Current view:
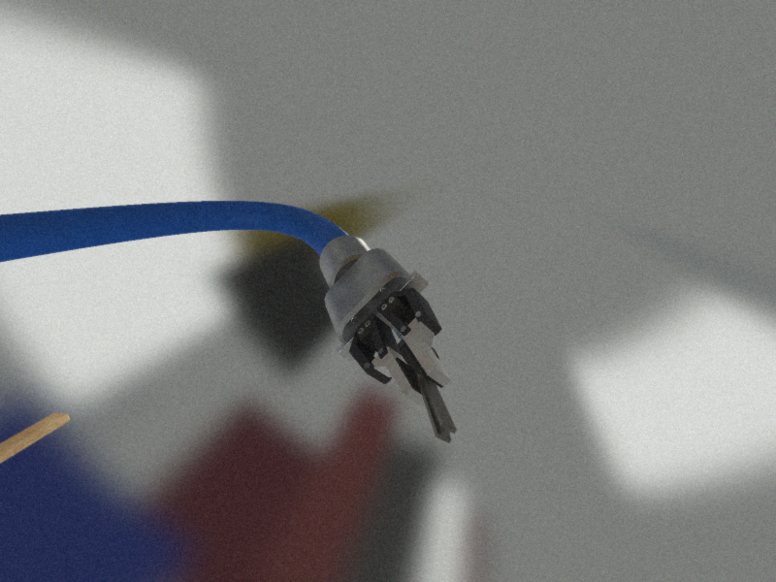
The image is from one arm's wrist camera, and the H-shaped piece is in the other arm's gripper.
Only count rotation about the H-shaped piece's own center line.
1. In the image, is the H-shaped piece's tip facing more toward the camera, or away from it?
toward

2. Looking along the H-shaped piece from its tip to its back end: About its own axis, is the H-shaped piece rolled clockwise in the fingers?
no

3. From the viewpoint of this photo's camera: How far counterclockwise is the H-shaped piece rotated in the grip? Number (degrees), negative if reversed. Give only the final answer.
17

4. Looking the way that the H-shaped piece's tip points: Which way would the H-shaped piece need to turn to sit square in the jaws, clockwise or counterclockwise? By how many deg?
17° counterclockwise

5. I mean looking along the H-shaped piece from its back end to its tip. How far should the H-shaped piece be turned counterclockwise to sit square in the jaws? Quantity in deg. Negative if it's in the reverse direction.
17
